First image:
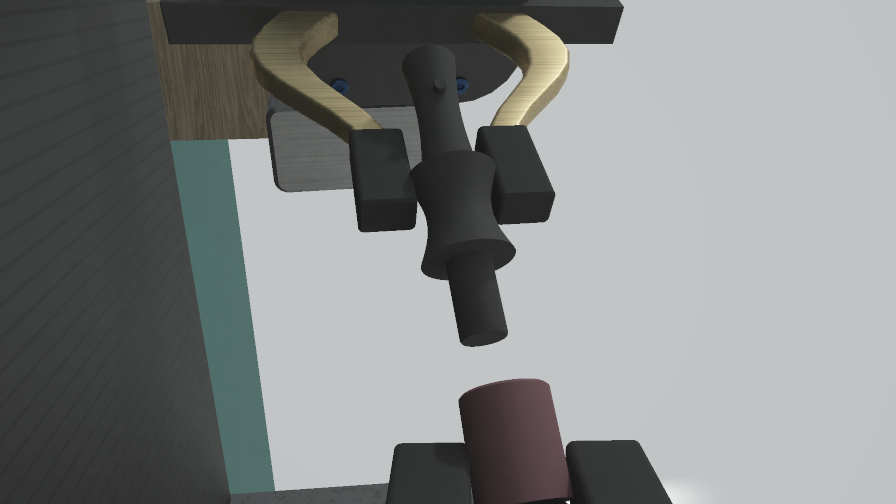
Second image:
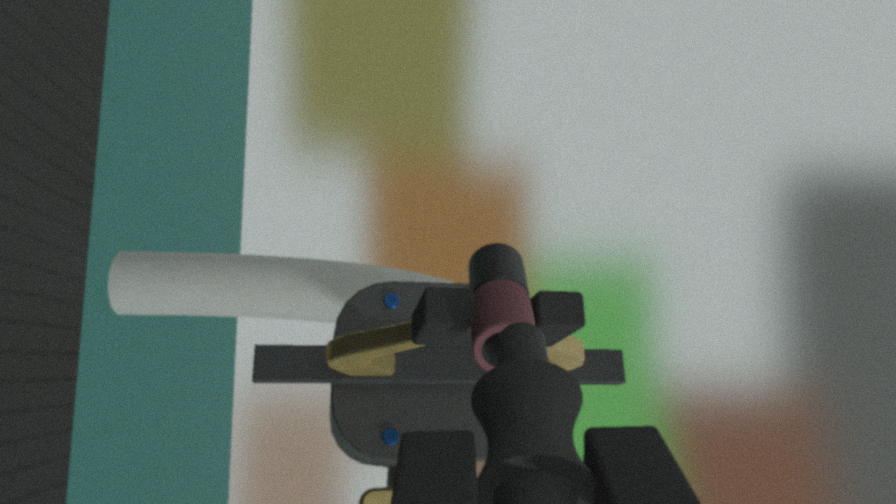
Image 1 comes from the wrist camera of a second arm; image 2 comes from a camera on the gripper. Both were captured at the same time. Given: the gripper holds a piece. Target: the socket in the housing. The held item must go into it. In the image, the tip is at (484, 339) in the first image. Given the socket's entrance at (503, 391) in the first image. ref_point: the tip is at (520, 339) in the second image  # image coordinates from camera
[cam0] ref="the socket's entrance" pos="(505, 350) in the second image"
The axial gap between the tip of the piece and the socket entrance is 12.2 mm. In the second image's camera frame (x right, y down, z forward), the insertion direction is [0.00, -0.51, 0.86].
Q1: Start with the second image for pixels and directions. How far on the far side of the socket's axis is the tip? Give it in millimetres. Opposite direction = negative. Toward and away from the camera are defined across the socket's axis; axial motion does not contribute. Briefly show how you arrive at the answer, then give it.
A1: The second image: tip at (520, 339), socket at (505, 350)
The first image: tip at (484, 339), socket at (503, 391)
Let g be the gap along the axis, d the offset away from the second image's camera, and s the offset to the right in the second image
s ≈ 3.1 mm
In the second image it looks -1.5 mm out along the axis: 0.63 g + 0.77 d - 0.01 s = -1.5
In the first image it looks 9.0 mm out along the axis: 0.97 g + 0.22 d - 0.09 s = 9.0
Solving: g = 12.3 mm, d = -12.0 mm
=> -12.0

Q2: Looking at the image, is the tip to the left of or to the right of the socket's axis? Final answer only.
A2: right

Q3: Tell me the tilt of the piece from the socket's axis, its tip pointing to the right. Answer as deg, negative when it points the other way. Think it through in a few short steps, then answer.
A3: Tip at (520, 339)
30 mm back along its center line: (534, 485)
If it were straight, that would be at (541, 480)
The difference has a component of 8.2 px to the left
At about 7.53 px/mm, that's 8.2 / 7.53 = 1.1 mm
Its tail end leans asin(1.1 / 30) = 2° that way, so its tip points to the right
=> 2

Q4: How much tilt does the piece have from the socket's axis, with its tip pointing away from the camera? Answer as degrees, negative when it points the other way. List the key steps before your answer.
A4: If it were straight, the piece would be seen about 38° from end-on
It's seen about 40° from end-on
Its tail end leans 40 - 38 = 2° further from the camera, so its tip points nearer to the camera
=> -2
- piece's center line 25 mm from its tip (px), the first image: (458, 209)
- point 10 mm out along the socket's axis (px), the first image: (491, 326)
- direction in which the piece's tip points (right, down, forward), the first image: [0.17, 0.90, -0.41]
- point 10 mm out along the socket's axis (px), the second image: (509, 384)
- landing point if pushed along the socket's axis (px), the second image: (515, 299)
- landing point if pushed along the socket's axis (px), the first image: (497, 411)

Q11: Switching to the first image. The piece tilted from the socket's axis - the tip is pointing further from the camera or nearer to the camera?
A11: further

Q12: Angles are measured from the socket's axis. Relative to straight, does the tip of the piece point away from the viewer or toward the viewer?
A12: away
